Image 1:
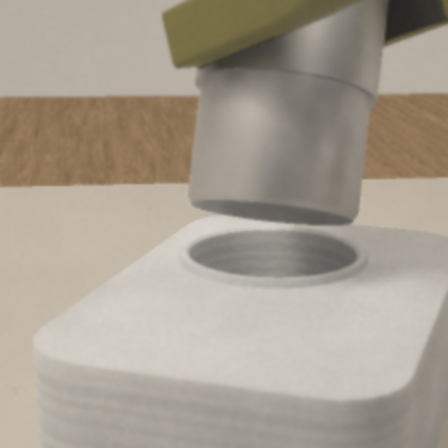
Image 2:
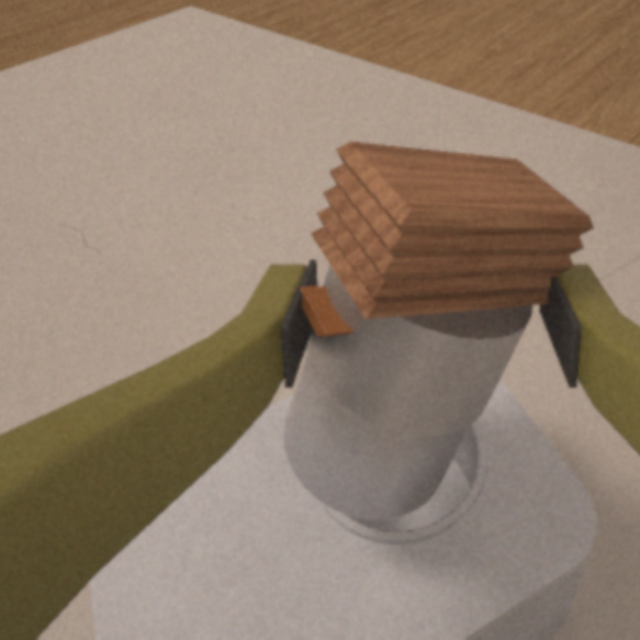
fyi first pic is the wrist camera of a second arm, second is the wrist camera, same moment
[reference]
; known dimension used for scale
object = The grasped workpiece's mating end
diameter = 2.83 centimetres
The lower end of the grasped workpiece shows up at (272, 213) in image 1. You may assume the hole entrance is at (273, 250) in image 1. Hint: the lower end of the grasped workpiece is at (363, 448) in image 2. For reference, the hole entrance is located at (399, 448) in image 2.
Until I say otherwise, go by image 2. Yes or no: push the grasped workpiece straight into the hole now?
No. Tilt the grasped workpiece's back end 20.2° to the left and 9.5° nearer to the camera, pivoting on its tip. Shift the grasped workpiece 6 mm to the right and 5 mm further from the camera. Then slide it straight in.

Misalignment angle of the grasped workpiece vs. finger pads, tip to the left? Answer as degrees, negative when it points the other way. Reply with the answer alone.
+19.0
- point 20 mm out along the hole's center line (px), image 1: (275, 137)
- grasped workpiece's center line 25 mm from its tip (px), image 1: (288, 65)
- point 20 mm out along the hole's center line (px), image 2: (396, 380)
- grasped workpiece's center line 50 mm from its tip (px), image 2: (466, 196)
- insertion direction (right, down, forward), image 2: [0.00, 0.81, 0.59]
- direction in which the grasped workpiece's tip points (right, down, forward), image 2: [-0.33, 0.86, 0.39]
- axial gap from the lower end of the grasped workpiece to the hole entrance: 9 mm
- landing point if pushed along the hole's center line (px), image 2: (366, 475)
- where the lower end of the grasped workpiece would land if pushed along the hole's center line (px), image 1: (271, 263)
